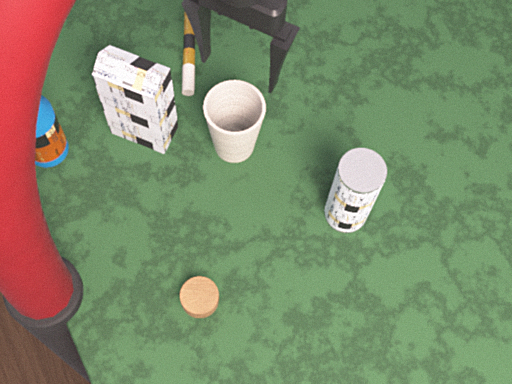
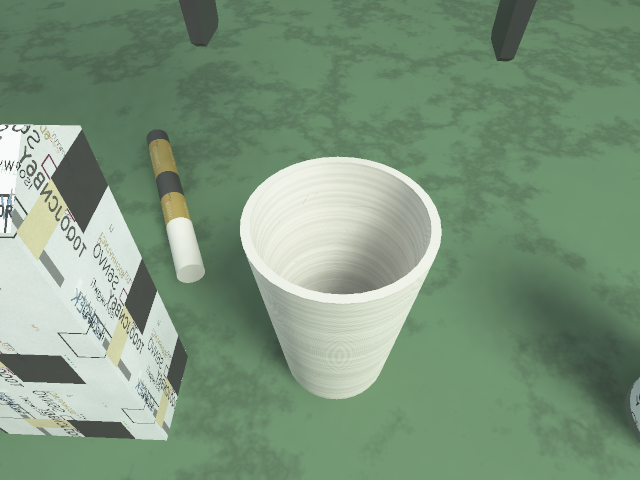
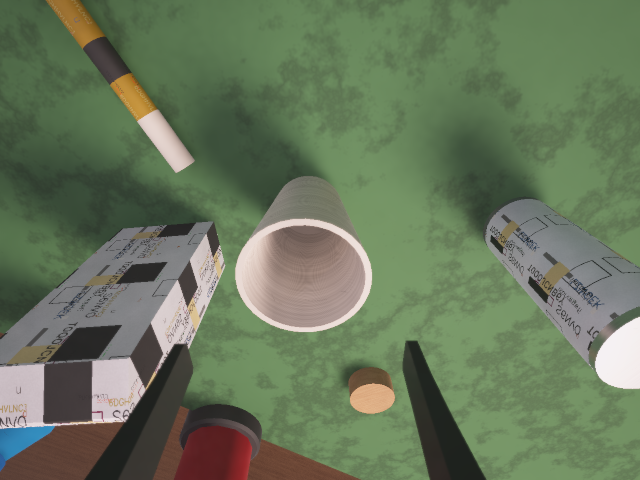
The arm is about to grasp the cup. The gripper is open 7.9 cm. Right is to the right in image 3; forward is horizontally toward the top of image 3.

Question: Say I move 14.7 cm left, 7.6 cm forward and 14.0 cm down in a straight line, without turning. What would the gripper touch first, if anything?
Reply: Nothing
